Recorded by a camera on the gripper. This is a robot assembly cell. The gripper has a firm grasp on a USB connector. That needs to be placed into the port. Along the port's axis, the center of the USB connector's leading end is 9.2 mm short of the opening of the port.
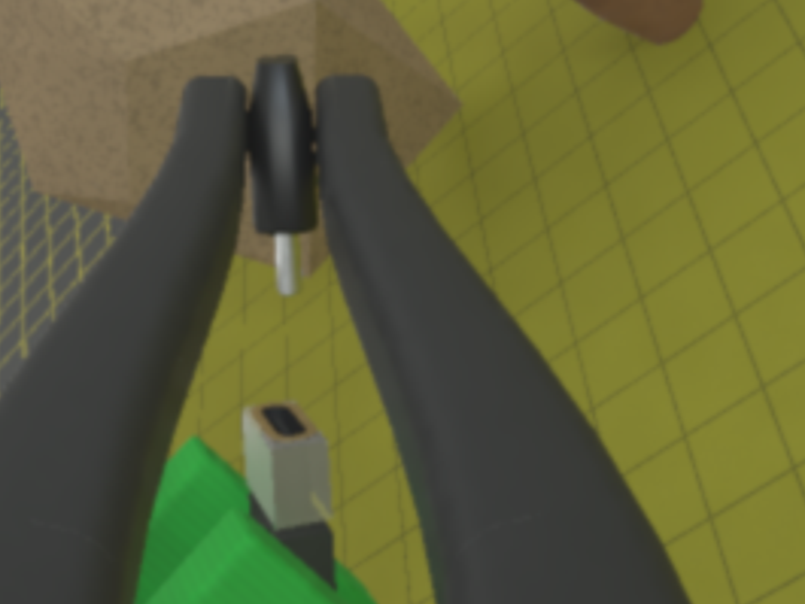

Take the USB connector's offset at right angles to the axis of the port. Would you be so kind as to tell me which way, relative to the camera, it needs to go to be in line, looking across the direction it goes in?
Toward the camera

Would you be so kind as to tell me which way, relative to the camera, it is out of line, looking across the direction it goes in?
Away from the camera

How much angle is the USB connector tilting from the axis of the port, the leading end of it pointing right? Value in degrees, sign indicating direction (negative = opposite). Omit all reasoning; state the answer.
0

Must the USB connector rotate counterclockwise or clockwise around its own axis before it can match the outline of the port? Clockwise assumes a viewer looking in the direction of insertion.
counterclockwise

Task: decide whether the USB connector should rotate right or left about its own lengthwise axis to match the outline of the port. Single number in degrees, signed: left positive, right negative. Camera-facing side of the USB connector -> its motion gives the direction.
-15

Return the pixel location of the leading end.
(290, 285)

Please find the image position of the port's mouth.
(283, 420)

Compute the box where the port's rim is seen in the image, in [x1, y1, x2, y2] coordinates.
[260, 405, 306, 437]

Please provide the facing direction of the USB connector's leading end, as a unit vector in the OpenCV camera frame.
[0.06, 0.99, 0.08]

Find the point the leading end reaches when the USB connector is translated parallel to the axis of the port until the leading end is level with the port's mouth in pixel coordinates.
(295, 368)

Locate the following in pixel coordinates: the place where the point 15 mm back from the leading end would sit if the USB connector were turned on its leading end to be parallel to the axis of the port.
(282, 148)
